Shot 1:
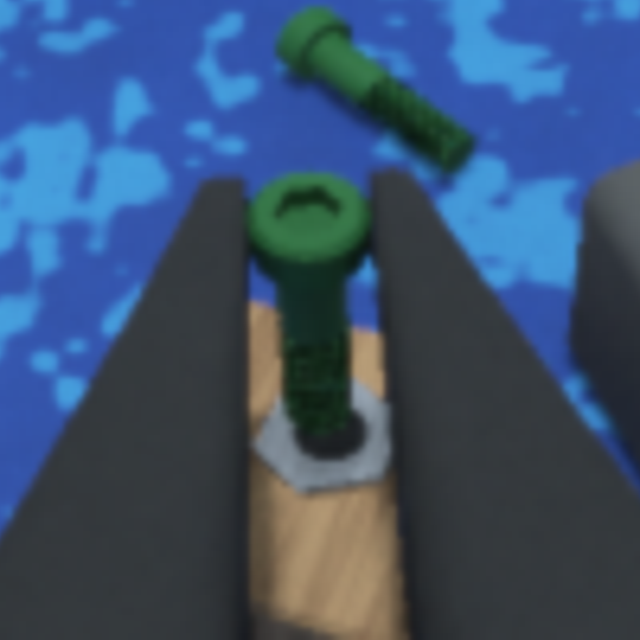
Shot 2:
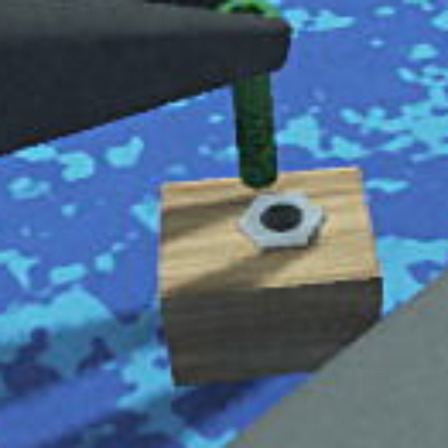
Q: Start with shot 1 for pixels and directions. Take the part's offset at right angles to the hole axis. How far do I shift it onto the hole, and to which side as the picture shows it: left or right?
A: 1.0 mm to the right
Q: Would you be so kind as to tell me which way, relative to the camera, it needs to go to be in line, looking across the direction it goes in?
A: Away from the camera
